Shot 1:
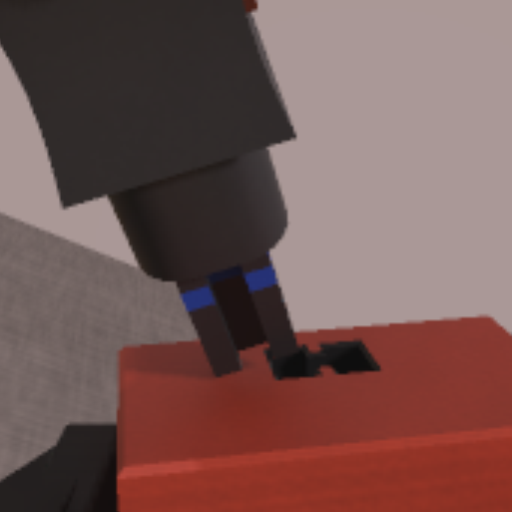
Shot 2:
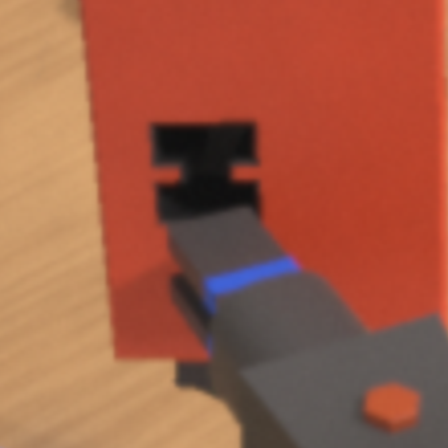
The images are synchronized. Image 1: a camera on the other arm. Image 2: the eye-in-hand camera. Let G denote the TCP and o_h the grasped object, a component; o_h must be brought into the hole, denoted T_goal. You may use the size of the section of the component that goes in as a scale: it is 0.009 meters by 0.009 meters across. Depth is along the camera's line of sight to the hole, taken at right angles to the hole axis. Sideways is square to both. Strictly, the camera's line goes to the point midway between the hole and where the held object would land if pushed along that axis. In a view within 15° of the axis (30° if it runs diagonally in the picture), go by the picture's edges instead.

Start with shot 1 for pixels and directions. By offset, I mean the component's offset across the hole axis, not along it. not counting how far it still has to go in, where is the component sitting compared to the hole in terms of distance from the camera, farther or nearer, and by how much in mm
nearer, 1 mm
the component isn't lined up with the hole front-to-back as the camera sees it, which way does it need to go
back, away from the camera
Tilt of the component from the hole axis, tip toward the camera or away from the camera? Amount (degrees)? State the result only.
Away, 32 degrees
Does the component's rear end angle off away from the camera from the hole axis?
No
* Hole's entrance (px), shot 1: (320, 359)
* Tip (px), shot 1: (250, 335)
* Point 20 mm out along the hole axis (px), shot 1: (313, 175)
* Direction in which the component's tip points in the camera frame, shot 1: [0.16, 0.67, 0.72]
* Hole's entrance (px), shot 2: (206, 173)
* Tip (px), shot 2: (207, 251)
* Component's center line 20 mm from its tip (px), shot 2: (288, 359)
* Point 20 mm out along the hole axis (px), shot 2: (174, 237)
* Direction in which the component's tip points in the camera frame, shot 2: [-0.49, -0.53, 0.69]
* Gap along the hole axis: 3 mm
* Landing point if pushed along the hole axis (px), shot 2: (212, 240)
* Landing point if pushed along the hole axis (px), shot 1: (252, 365)
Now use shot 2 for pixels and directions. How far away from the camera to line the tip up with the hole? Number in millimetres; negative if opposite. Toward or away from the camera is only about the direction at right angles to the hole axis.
-6
